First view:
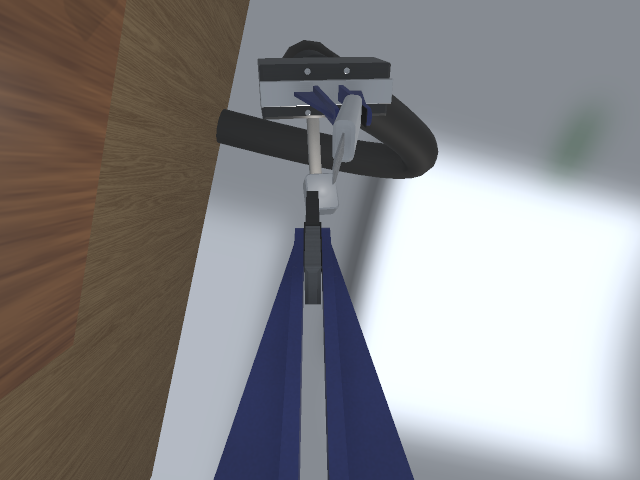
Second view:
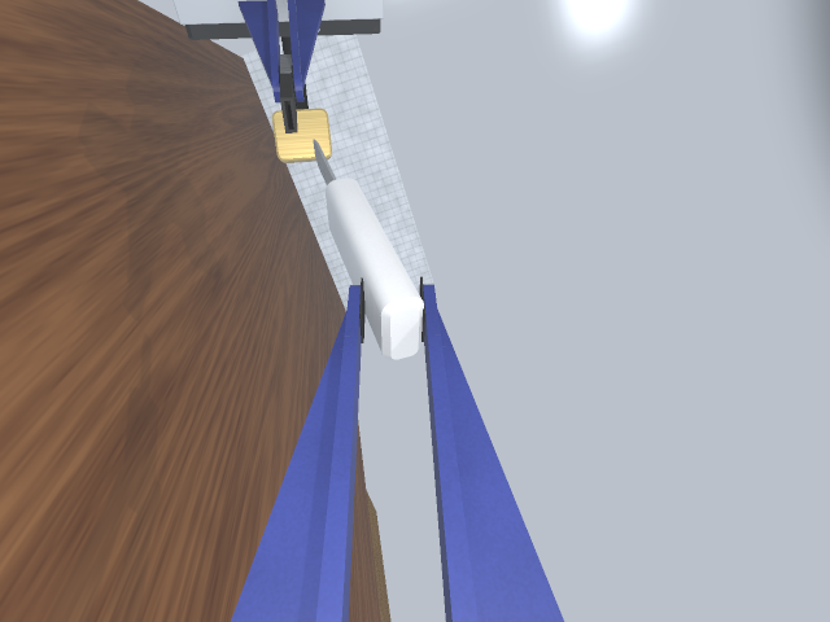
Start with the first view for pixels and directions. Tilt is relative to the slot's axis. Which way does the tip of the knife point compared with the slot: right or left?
Left
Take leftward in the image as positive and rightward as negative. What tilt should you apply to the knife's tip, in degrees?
-9.4°
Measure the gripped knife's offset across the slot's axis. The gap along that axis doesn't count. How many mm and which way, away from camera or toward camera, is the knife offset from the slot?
10.8 mm toward the camera.
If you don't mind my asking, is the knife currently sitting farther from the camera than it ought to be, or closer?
closer
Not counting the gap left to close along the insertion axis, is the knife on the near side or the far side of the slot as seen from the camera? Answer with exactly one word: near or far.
near
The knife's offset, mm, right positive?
9.8 mm
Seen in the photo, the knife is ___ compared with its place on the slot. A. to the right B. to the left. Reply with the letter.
A
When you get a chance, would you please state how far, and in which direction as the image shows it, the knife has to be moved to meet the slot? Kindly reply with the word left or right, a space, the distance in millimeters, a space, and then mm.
left 9.8 mm
